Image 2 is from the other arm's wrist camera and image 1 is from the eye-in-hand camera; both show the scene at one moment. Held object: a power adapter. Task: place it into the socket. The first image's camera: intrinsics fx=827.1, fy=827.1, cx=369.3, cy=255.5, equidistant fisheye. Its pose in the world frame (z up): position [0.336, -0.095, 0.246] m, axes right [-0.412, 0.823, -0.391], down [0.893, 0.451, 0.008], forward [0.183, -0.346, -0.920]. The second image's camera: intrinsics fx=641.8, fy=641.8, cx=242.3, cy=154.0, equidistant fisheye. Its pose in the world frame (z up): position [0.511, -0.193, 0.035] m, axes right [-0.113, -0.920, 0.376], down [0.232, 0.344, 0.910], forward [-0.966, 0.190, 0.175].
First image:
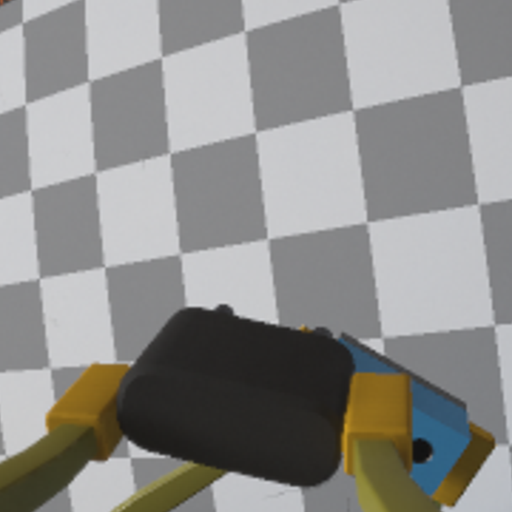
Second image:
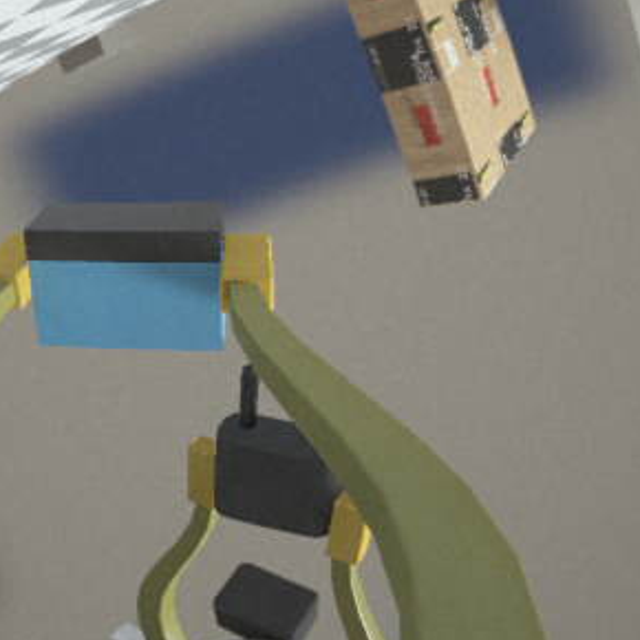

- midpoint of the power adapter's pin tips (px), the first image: x=272, y=325
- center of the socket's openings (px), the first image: x=382, y=430
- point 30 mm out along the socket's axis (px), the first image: x=375, y=490
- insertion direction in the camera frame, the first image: [0.06, -0.17, 0.98]
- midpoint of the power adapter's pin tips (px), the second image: x=289, y=375
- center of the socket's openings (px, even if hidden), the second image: x=135, y=328
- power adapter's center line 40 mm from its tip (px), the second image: x=276, y=502
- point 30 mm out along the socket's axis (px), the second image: x=147, y=444
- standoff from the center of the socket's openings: 20.9 mm
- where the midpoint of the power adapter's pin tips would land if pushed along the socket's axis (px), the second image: x=291, y=295
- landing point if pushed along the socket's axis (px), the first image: x=290, y=300
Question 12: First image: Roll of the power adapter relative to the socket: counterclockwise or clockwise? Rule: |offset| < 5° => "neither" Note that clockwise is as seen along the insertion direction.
counterclockwise
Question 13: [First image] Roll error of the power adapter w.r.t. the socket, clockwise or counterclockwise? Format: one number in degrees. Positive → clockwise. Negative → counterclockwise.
-18
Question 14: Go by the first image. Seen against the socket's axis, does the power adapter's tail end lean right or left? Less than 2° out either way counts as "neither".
right
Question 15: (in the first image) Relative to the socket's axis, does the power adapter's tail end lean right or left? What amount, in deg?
right, 3°
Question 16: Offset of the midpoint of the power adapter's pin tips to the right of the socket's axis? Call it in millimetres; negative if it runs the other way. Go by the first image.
-28.0
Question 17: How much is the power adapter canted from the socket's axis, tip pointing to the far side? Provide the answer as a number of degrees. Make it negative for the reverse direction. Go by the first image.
-4
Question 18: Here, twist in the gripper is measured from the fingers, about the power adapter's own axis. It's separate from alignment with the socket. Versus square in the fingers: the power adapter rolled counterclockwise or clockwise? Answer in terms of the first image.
clockwise
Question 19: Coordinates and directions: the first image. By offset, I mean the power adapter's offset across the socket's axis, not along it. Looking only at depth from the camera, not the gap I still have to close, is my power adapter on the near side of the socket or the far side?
It's on the near side.
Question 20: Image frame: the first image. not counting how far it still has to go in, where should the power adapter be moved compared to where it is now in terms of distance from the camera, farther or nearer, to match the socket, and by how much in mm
farther, 21.7 mm
